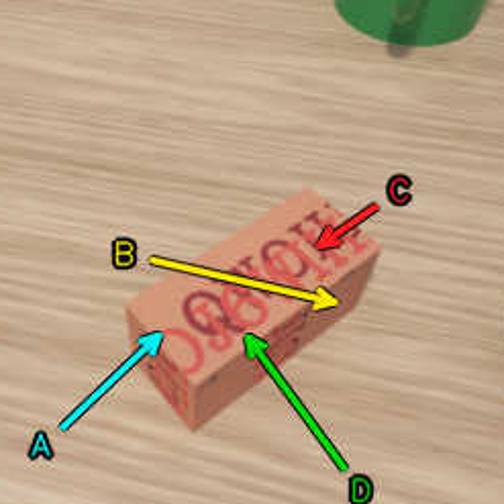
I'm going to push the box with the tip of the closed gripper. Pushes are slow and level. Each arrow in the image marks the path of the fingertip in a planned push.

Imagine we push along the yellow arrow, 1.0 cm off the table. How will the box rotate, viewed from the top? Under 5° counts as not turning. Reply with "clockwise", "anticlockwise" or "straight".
clockwise
